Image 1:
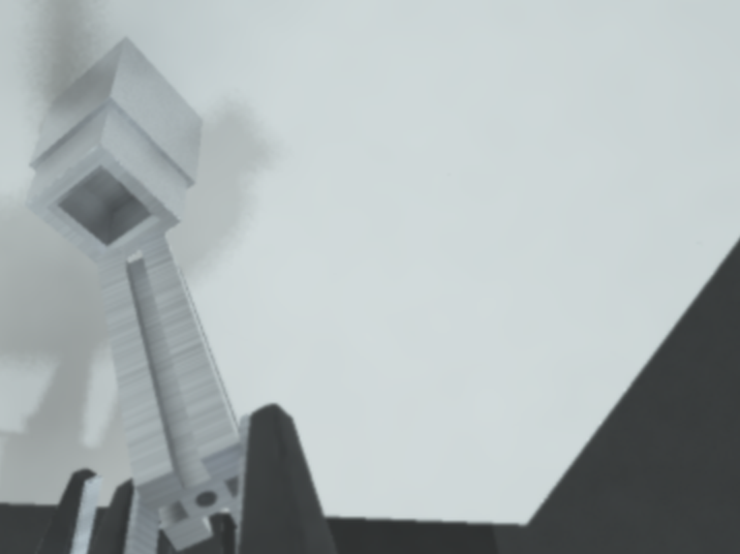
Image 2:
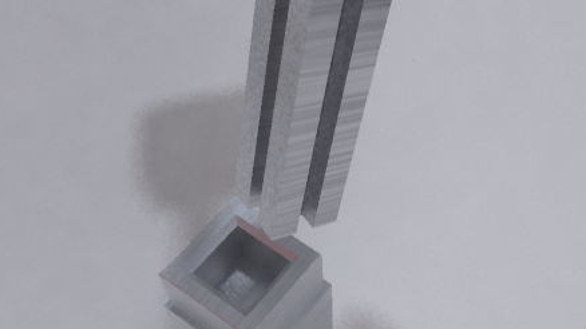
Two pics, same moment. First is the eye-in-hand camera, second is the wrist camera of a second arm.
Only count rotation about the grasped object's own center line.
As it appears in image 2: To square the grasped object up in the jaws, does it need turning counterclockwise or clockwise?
counterclockwise
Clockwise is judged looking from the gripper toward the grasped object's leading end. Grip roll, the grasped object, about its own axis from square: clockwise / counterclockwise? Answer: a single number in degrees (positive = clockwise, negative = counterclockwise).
21
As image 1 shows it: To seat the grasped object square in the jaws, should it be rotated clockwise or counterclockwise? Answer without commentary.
counterclockwise
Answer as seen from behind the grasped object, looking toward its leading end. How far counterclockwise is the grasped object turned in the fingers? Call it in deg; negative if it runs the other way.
-21
